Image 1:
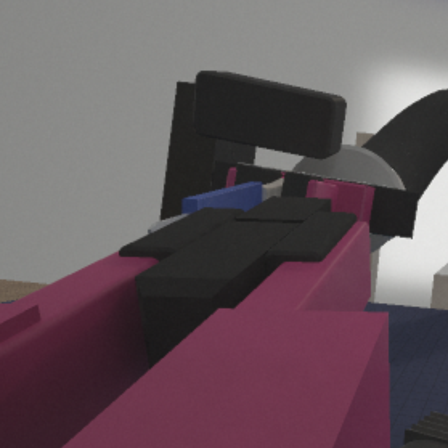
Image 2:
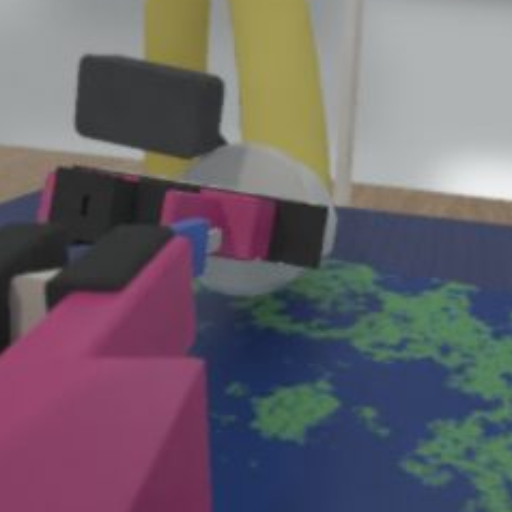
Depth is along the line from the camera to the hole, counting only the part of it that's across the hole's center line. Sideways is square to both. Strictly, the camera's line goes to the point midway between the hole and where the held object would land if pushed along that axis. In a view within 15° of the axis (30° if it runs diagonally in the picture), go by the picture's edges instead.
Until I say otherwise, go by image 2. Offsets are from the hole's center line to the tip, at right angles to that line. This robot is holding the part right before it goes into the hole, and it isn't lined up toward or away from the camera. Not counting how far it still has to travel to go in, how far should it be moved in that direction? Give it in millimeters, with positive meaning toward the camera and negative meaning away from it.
-31.5 mm
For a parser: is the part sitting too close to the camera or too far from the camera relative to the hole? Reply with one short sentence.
It is too close to the camera.
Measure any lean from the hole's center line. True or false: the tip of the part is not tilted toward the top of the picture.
False
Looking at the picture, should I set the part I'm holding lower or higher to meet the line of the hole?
higher
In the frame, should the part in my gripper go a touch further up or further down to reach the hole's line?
up
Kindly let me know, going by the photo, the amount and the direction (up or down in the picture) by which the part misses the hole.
Down, 6.6 mm
